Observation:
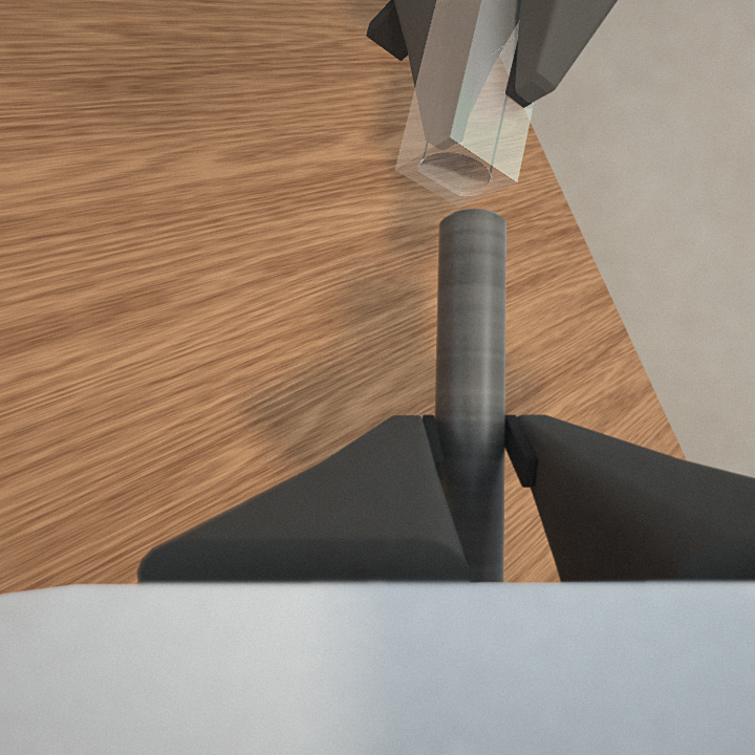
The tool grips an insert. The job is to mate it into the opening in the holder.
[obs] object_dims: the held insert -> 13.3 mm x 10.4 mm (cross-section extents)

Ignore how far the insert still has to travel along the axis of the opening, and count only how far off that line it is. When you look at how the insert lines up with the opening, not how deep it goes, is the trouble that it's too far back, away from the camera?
No
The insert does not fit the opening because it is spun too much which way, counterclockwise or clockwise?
counterclockwise
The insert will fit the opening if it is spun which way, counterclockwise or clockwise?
clockwise
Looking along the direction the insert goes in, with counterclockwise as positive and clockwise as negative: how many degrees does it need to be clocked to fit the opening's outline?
-11°
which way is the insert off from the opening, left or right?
right
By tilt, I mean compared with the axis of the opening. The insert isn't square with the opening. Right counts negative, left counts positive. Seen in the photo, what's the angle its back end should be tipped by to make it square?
11°
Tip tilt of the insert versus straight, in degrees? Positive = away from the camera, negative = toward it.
-2°
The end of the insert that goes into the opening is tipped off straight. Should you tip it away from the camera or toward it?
away
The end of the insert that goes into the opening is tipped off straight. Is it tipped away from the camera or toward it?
toward
